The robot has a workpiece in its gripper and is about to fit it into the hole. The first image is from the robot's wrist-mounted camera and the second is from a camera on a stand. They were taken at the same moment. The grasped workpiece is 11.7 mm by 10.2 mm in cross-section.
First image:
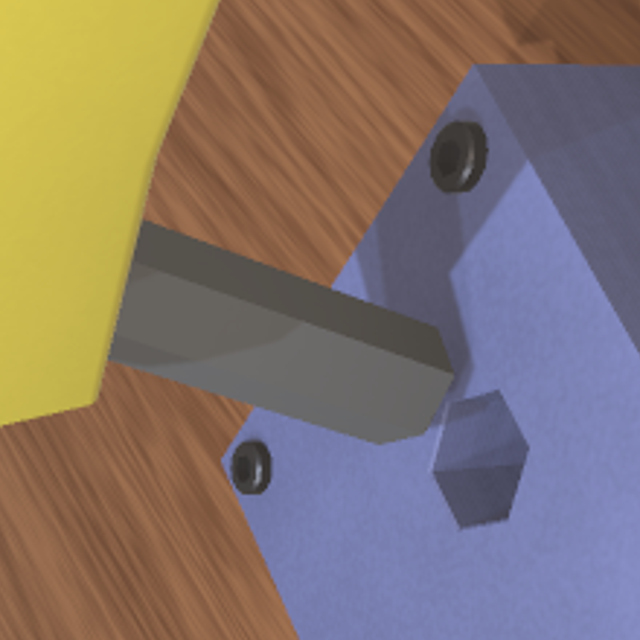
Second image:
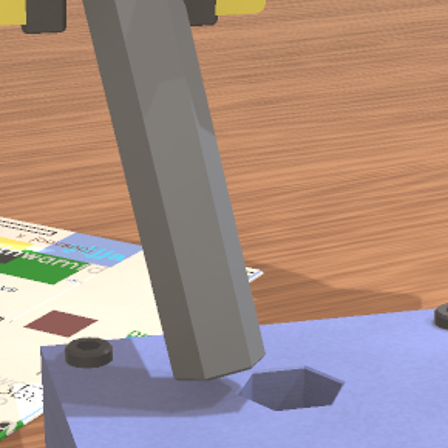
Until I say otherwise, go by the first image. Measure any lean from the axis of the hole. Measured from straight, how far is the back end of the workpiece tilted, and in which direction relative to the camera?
6°, toward the camera

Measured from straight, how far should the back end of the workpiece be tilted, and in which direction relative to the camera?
6°, away from the camera

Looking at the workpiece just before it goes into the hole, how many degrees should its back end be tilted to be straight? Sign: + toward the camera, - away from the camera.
-6°

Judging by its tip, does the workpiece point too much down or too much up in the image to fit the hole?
down

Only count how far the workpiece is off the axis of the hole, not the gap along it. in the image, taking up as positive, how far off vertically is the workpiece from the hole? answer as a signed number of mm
+7.1 mm

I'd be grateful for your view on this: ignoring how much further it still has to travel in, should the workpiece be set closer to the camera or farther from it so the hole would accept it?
closer

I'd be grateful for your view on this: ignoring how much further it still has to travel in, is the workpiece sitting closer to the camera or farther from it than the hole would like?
farther
